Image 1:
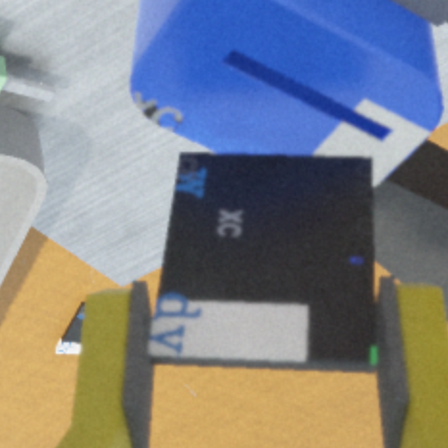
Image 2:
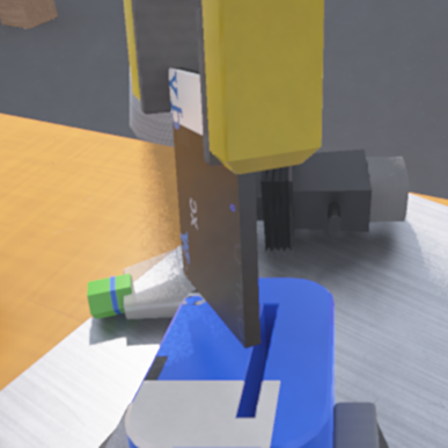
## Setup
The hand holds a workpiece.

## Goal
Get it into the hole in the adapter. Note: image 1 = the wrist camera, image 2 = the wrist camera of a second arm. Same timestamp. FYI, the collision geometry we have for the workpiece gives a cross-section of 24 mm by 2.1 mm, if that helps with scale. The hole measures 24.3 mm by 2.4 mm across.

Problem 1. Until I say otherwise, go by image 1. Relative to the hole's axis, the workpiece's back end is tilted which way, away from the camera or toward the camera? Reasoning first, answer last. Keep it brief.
Leading end at [275, 159]
30 mm back along its center line: [262, 349]
If it were straight, that would be at [276, 357]
The difference has a component of 7.7 px toward the camera
At about 5.3 px/mm, that's 7.7 / 5.3 = 1.5 mm
Its back end leans asin(1.5 / 30) = 3° that way, so its leading end points away from the camera
Answer: toward

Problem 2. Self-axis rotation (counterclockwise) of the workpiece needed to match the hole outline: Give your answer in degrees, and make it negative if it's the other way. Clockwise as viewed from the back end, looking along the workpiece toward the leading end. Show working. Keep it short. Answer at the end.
Across its leading end, its midline runs from [180, 156] to [372, 161]
Matched to the hole, that would run from [192, 116] to [353, 199]
So it's rolled about 33° counterclockwise
Answer: -33

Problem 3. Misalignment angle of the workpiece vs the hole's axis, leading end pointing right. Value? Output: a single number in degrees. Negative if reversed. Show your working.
Leading end at [275, 159]
30 mm back along its center line: [262, 349]
If it were straight, that would be at [276, 357]
The difference has a component of 14.2 px left
At about 9.34 px/mm, that's 14.2 / 9.34 = 1.5 mm
Its back end leans asin(1.5 / 30) = 3° that way, so its leading end points right
Answer: 3

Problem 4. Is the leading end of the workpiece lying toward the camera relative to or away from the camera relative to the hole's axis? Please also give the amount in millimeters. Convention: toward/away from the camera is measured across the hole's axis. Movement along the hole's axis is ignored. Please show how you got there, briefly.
Image 1: leading end at [275, 159], hole at [310, 97]
Image 2: leading end at [217, 305], hole at [259, 351]
Let g be the gap along the axis, d the offset away from image 1's camera, and s the offset to the right in image 1
s ≈ -4.5 mm
In image 1 it looks 7.3 mm out along the axis: 0.66 g + 0.75 d + 0.02 s = 7.3
In image 2 it looks 6.8 mm out along the axis: 0.8 g - 0.25 d - 0.55 s = 6.8
Solving: g = 6.7 mm, d = 4.0 mm
Answer: away, 4.0 mm
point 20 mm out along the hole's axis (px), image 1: [314, 216]
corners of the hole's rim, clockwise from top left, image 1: [232, 49], [392, 130], [380, 141], [222, 63]
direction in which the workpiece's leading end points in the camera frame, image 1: [0.07, -0.77, 0.63]
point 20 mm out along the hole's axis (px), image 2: [252, 222]
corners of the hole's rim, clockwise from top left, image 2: [263, 303], [278, 303], [255, 417], [234, 417]
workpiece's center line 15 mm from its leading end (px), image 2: [211, 203]
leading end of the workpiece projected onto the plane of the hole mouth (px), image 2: [221, 345]
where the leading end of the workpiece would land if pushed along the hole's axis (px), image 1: [275, 122]
